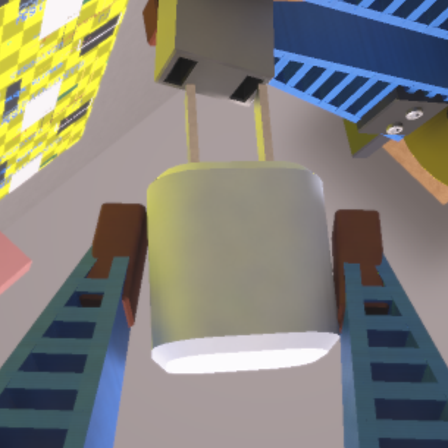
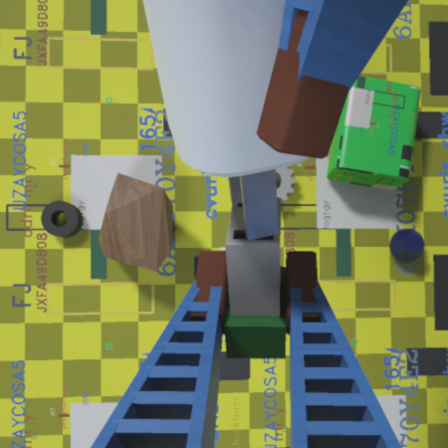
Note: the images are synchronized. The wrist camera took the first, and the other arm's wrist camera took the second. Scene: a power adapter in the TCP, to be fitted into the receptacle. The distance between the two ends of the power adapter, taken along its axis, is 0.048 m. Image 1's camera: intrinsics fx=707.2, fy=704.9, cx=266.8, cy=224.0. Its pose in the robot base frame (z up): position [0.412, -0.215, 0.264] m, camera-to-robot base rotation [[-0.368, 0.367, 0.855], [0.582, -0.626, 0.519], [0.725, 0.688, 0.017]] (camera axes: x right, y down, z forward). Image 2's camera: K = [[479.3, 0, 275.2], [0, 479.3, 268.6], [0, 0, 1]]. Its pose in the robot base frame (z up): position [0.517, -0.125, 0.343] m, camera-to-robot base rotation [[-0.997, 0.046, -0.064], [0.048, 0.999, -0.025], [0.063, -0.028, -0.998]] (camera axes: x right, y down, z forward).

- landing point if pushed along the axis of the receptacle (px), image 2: (254,223)
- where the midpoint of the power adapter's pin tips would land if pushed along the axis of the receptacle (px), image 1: (225,84)
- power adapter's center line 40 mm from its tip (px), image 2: (235,5)
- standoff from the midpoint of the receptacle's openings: 1.5 mm
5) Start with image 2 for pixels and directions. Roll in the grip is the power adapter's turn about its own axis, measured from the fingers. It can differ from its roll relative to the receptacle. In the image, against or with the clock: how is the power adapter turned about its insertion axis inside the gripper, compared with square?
with the clock
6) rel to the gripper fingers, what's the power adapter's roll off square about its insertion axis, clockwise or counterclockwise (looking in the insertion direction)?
clockwise
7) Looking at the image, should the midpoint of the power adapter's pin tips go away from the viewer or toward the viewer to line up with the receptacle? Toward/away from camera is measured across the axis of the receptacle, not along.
away
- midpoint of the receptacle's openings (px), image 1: (213,80)
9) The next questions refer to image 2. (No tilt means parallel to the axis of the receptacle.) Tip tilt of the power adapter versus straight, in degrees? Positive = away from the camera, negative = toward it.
+6°
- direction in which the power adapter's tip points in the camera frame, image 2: [0.04, 0.72, 0.69]
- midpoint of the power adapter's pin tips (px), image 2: (253,217)
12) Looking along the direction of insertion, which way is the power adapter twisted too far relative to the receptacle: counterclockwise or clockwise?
counterclockwise
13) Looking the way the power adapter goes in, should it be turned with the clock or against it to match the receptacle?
With it
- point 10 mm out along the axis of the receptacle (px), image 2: (253,175)
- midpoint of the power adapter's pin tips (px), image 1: (224,91)
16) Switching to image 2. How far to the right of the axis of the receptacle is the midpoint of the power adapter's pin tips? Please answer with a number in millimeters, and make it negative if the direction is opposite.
-0.2
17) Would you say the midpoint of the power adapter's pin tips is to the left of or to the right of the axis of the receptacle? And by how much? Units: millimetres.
left, 0.2 mm
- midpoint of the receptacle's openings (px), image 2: (254,218)
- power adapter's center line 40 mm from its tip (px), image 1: (241,309)
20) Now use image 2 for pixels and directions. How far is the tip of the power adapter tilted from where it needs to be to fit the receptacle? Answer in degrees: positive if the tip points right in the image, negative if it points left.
+3°
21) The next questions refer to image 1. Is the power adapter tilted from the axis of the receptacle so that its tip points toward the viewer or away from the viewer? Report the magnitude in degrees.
toward, 4°
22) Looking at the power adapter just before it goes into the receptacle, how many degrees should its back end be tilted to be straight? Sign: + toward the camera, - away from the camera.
+4°
